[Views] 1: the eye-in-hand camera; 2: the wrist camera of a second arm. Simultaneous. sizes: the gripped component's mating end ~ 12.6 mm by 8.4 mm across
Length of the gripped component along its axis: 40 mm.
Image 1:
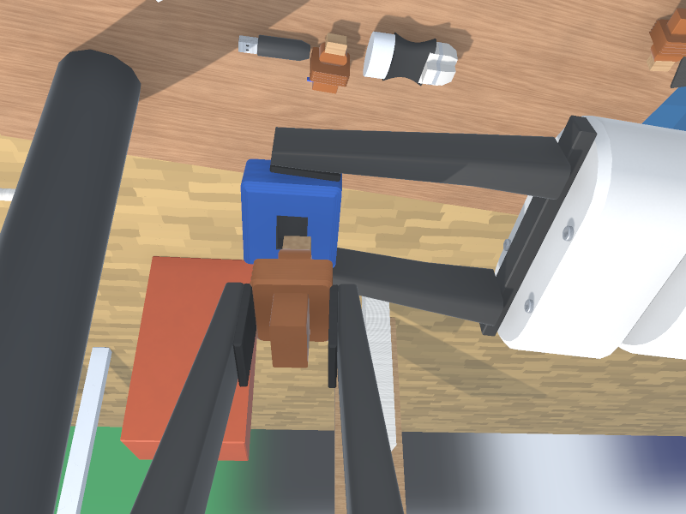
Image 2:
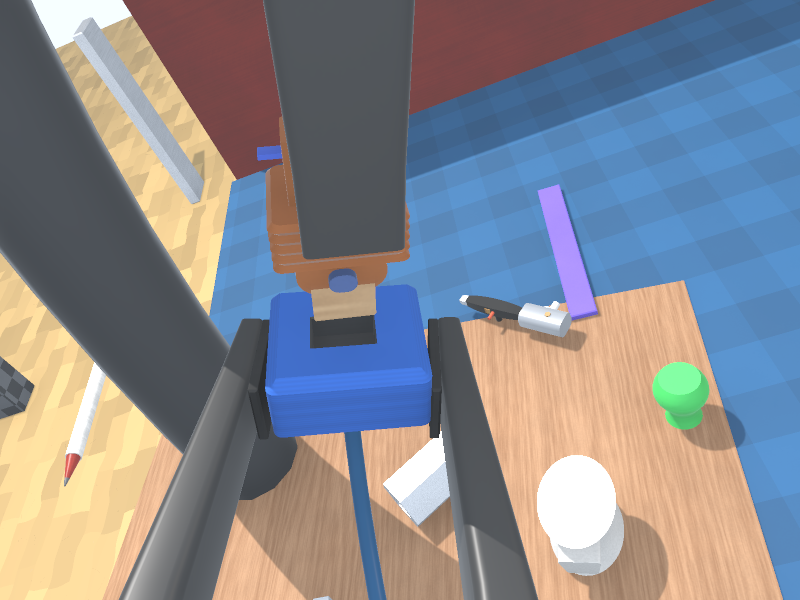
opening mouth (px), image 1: (291, 233)
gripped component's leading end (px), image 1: (298, 250)
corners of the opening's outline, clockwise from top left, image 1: (277, 216), (306, 218), (305, 250), (277, 248)
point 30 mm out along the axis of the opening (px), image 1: (284, 296)
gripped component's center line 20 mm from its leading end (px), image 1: (294, 294)
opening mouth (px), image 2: (342, 329)
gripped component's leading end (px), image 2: (343, 305)
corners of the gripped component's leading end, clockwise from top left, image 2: (313, 296), (369, 290), (374, 314), (316, 321)
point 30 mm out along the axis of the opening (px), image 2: (332, 215)
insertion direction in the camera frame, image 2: [0.01, 0.76, 0.65]
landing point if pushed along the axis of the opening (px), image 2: (346, 338)
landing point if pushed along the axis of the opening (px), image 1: (300, 232)
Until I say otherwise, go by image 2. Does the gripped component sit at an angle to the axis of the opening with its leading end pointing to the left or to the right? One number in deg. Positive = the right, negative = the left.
0
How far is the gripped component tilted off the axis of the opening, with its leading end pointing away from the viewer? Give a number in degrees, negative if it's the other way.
0
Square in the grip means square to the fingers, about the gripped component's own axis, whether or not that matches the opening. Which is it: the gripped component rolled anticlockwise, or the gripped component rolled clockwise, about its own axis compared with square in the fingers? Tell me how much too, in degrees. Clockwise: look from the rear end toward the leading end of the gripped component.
0 degrees
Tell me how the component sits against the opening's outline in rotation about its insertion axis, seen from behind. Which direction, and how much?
Counterclockwise, 3 degrees
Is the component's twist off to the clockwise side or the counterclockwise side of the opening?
counterclockwise
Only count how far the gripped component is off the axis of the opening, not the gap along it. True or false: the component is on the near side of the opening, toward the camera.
True
